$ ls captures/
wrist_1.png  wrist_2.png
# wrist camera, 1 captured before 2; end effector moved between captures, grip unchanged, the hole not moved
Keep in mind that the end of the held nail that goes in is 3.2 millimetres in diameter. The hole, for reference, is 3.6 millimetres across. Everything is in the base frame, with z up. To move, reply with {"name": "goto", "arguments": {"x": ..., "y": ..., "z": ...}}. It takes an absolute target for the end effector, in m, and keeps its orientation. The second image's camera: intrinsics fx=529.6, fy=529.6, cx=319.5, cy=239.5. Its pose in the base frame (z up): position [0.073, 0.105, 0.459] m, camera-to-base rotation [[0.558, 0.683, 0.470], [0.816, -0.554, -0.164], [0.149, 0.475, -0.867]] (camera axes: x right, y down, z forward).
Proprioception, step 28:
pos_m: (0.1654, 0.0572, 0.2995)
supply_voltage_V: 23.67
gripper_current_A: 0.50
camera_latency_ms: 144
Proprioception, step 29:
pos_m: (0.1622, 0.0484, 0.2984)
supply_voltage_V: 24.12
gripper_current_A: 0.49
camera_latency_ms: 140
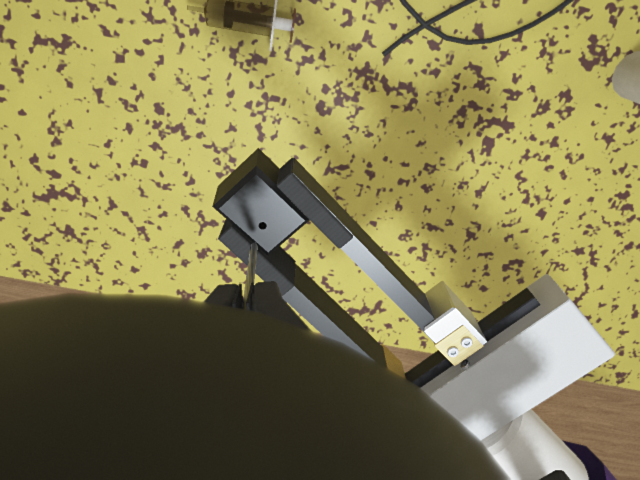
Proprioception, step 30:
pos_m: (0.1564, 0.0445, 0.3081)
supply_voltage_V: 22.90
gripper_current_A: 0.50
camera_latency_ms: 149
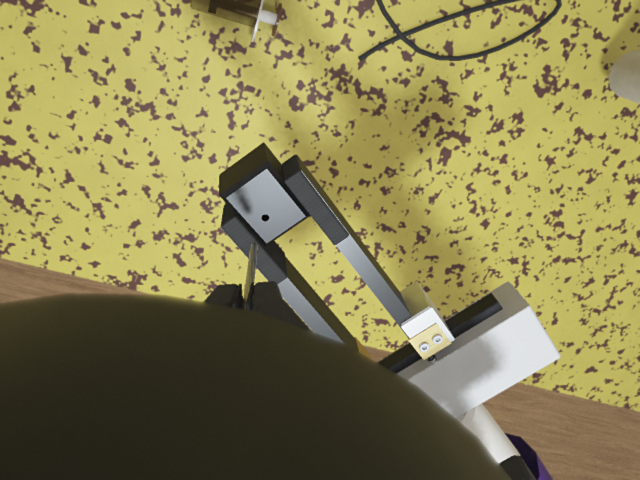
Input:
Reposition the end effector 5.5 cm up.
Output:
{"name": "goto", "arguments": {"x": 0.1564, "y": 0.0445, "z": 0.3631}}

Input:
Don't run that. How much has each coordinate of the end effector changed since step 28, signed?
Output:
(-0.0090, -0.0127, 0.0086)
